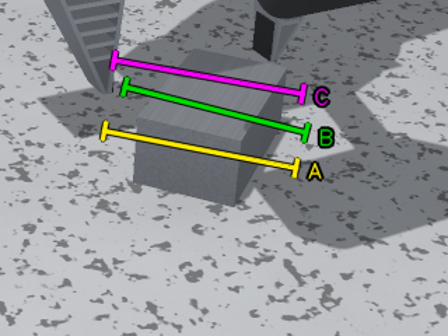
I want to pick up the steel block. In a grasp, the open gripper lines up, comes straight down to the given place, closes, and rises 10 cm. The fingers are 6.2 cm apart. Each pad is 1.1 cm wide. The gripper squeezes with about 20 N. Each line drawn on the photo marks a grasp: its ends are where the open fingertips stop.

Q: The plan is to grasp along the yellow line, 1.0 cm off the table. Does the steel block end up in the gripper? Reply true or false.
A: true
